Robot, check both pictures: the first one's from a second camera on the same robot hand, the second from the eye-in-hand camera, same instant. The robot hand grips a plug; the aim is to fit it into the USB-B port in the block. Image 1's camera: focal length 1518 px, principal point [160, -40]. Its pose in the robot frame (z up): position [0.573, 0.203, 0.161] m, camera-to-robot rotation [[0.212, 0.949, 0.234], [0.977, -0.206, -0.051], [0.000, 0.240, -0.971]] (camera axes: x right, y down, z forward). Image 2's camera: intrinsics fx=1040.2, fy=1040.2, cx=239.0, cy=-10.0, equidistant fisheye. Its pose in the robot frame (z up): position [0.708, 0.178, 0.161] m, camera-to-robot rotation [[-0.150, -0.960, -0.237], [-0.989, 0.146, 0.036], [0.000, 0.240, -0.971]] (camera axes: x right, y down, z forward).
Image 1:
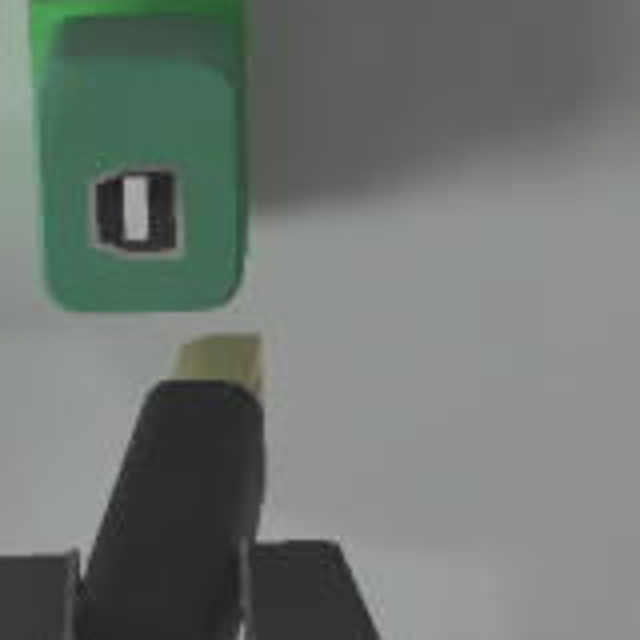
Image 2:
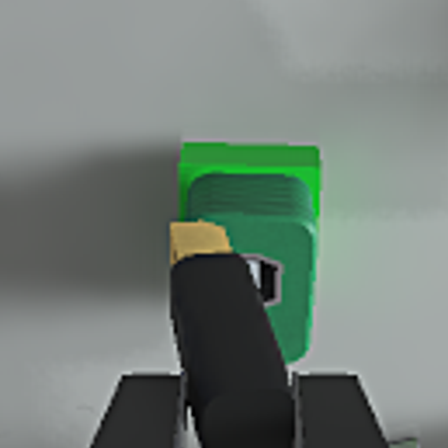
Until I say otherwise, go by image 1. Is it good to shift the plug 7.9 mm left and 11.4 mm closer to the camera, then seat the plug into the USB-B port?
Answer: Not yet. Tilt the plug's tail end 9.7 degrees right, pivoting on its tip. Then make that move, and slide it straight in.
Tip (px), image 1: [223, 371]
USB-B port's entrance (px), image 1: [135, 211]
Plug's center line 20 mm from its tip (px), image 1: [191, 495]
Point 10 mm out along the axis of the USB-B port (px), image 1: [133, 256]
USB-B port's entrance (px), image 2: [251, 282]
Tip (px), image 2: [197, 246]
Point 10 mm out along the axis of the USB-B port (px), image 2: [251, 317]
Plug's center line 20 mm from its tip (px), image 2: [219, 325]
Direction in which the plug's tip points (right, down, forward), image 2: [-0.17, -0.25, 0.95]
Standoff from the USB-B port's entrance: 10.5 mm
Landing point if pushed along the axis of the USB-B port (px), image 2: [199, 212]
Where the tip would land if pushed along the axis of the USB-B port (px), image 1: [219, 318]
